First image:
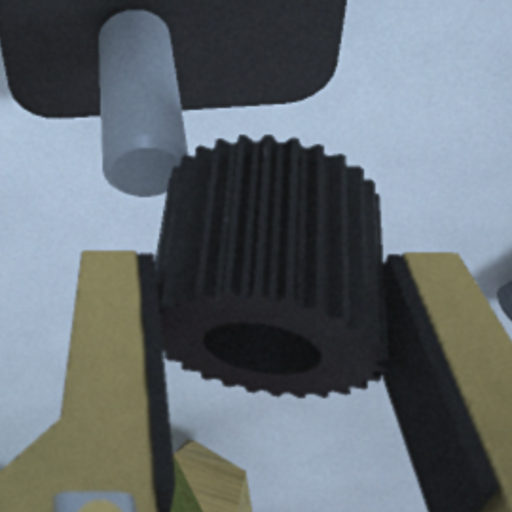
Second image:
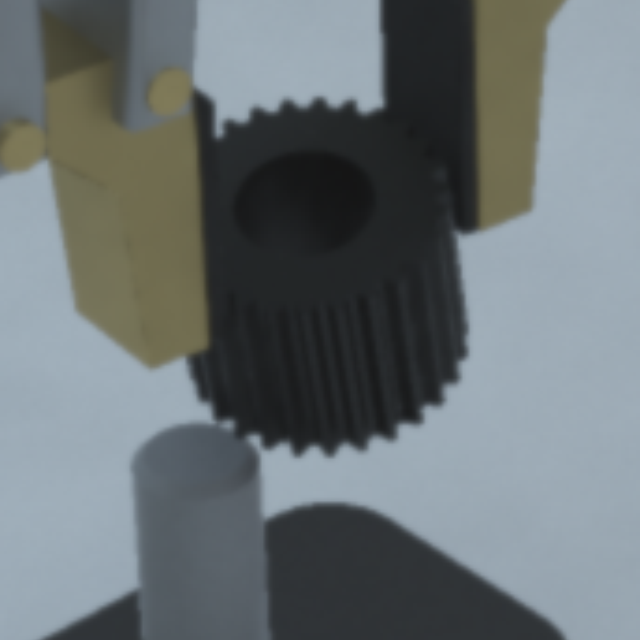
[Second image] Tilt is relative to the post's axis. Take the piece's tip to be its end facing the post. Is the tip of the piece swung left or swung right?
It's swung right.
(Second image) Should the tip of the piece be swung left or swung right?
It should be swung left.
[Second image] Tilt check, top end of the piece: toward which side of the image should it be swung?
Right
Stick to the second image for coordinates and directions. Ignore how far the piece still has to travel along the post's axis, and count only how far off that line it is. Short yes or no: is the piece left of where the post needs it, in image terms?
No
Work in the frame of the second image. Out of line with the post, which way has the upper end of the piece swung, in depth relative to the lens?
Toward the lens
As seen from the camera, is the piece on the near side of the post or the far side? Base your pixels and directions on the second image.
far
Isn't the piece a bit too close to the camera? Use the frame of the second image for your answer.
No
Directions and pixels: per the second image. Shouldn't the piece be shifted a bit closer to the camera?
Yes
